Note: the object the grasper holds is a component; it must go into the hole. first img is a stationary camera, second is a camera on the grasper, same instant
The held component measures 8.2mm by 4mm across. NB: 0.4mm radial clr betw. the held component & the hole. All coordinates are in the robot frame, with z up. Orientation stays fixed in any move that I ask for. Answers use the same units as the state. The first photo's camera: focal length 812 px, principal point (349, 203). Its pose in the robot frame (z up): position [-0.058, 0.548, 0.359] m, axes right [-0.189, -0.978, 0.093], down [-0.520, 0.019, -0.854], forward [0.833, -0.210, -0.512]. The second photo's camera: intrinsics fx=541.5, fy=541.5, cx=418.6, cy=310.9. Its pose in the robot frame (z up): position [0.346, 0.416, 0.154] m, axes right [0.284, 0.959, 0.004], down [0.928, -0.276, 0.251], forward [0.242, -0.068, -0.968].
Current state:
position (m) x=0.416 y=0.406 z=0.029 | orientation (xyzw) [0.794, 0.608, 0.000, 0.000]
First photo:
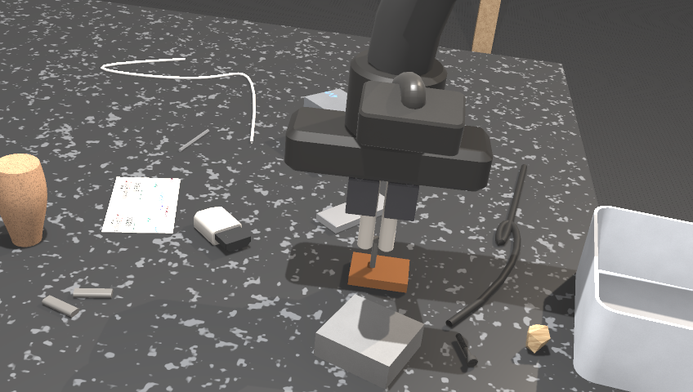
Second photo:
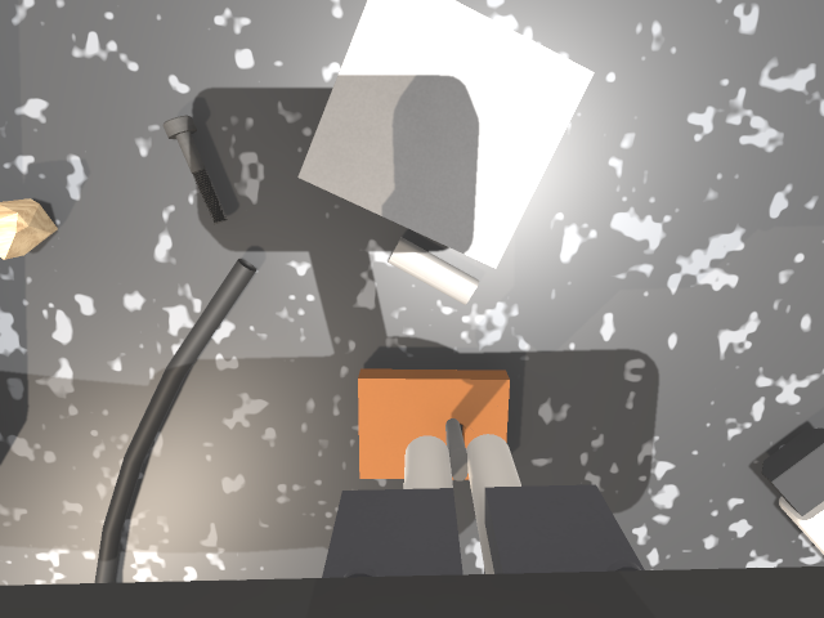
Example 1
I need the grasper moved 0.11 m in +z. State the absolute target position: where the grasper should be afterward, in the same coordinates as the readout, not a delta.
x=0.416 y=0.406 z=0.139
